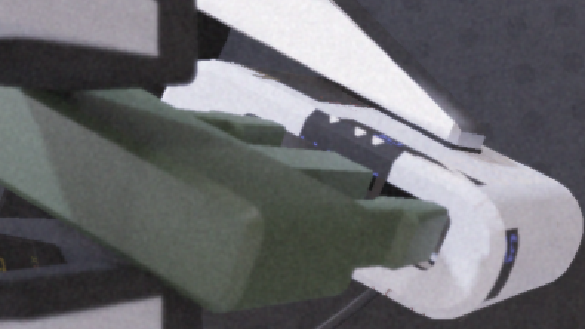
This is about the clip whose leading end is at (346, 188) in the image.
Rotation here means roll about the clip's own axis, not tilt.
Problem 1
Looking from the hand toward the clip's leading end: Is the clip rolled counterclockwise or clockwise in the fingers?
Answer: clockwise
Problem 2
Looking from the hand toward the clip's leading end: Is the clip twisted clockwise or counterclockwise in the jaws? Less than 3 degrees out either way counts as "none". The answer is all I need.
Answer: clockwise
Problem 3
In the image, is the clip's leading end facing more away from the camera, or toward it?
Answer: away
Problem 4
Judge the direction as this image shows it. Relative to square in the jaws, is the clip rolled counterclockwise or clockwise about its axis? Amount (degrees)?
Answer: clockwise, 24 degrees
